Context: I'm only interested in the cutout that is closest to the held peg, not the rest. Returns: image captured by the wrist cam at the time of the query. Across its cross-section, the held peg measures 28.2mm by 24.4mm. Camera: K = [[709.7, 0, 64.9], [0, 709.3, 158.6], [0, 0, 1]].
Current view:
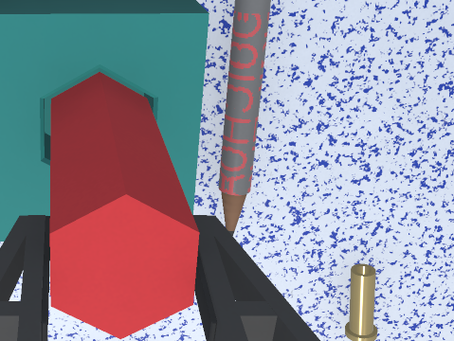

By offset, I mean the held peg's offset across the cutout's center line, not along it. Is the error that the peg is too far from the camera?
No

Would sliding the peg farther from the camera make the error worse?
No
